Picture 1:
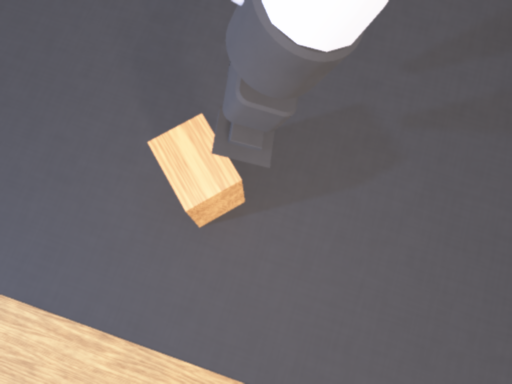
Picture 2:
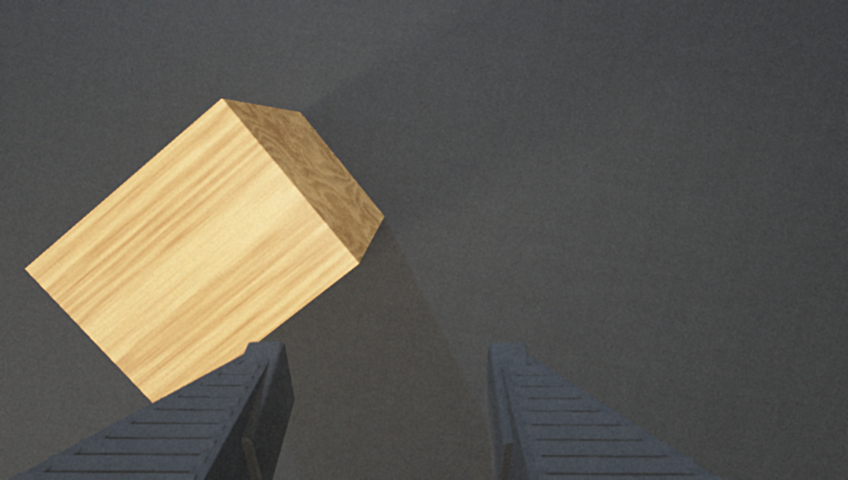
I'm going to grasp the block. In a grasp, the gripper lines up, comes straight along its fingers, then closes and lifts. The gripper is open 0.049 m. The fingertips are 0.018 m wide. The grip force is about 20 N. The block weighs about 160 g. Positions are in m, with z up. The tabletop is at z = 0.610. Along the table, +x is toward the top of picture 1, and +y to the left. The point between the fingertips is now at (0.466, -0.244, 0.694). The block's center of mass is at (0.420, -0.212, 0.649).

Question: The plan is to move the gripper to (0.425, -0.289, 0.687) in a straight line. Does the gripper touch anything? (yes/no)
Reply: no
